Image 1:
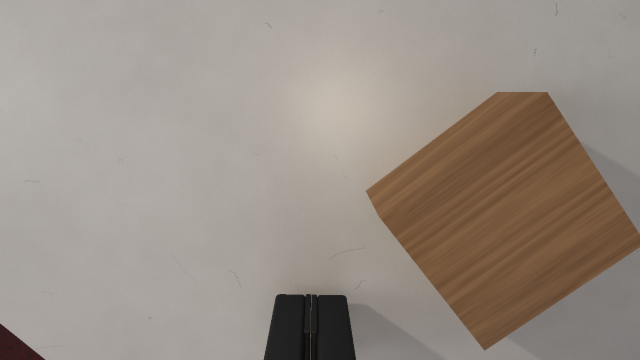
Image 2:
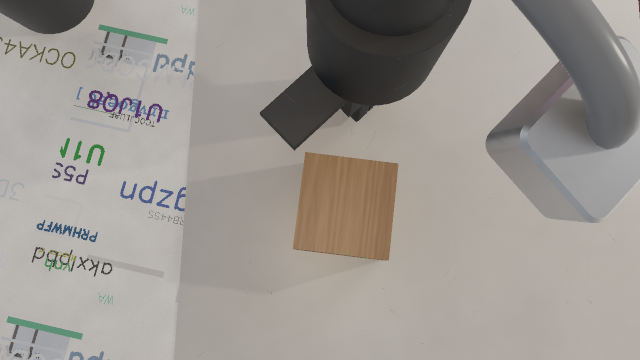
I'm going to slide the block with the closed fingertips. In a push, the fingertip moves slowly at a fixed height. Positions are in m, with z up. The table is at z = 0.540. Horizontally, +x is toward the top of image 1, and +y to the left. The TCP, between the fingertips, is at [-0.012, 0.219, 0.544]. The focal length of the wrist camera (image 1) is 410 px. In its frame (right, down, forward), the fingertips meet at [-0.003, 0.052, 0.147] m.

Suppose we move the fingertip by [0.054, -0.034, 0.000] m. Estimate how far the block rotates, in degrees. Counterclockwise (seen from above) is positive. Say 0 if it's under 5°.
-40
